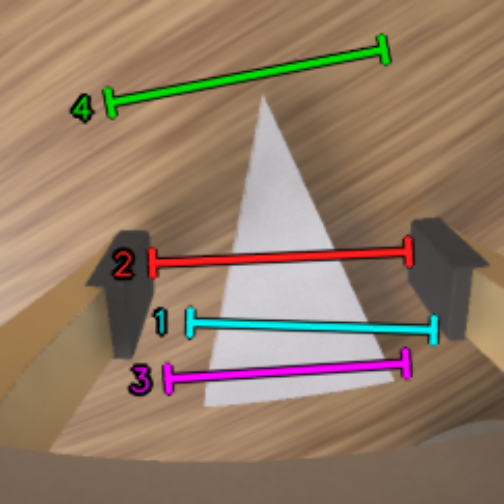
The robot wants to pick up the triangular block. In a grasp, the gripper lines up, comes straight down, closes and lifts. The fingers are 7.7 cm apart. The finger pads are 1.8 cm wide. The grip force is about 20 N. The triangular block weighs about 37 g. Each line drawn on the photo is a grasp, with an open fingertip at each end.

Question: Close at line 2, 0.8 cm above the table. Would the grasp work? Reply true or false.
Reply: true
